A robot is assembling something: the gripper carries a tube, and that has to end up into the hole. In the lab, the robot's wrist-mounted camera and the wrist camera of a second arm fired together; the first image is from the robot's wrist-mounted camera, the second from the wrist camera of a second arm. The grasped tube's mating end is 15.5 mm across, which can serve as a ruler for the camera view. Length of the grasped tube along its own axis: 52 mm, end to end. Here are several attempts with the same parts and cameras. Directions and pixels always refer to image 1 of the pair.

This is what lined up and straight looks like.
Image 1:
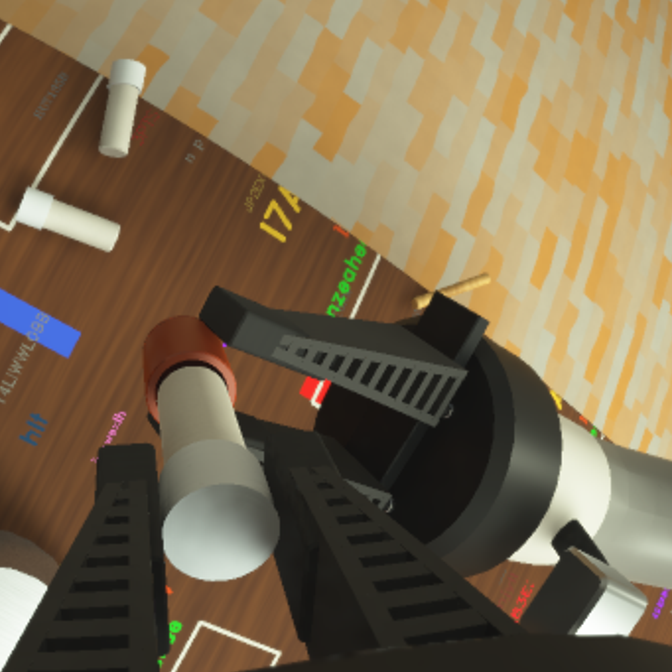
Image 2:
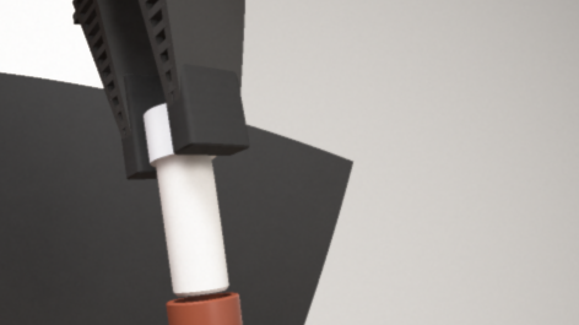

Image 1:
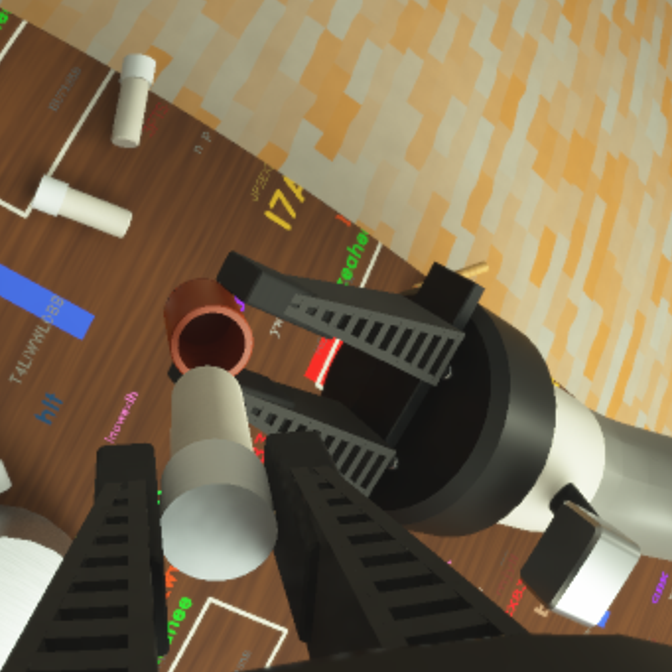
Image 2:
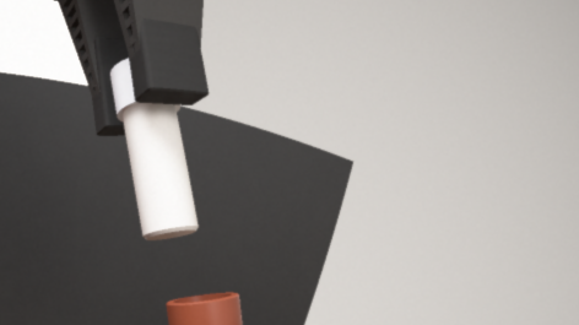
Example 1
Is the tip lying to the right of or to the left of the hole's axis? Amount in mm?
4.5 mm left
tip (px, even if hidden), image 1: (206, 396)
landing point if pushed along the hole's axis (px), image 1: (198, 366)

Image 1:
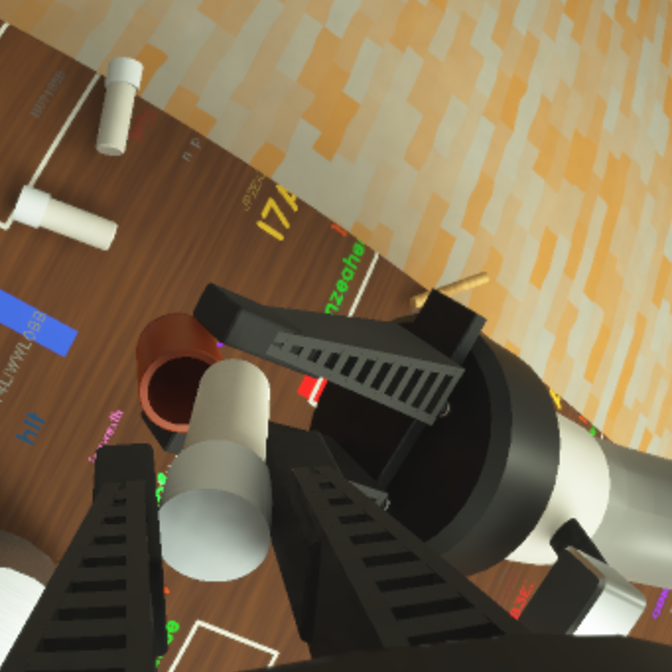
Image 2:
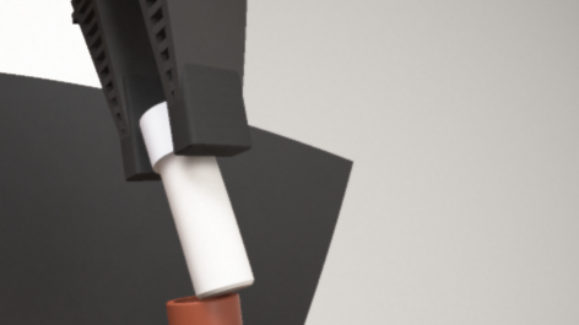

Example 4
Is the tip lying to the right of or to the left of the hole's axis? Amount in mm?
10.7 mm right
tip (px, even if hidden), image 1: (234, 389)
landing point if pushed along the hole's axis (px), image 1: (233, 386)

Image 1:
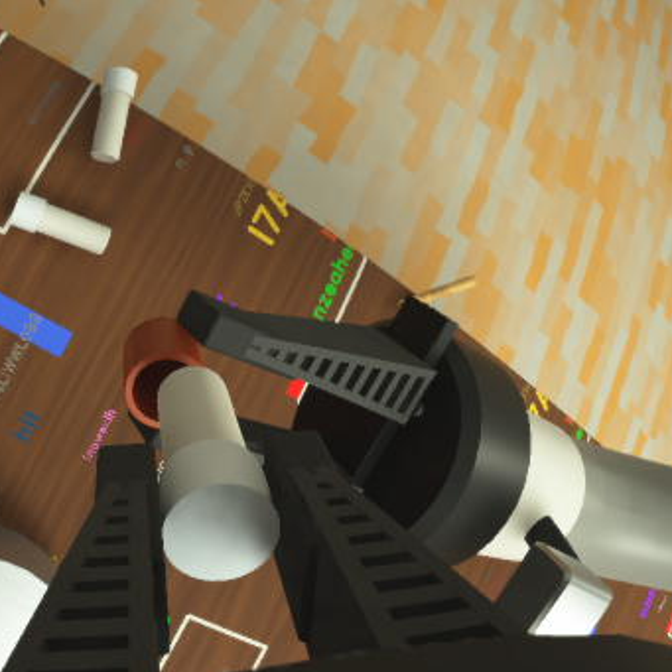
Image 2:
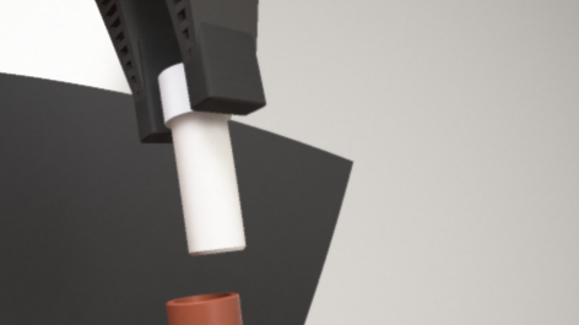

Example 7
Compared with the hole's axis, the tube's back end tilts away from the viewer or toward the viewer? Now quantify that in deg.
0°

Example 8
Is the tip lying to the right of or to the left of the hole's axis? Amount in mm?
5.5 mm right
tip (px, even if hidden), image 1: (192, 397)
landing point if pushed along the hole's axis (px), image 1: (187, 376)
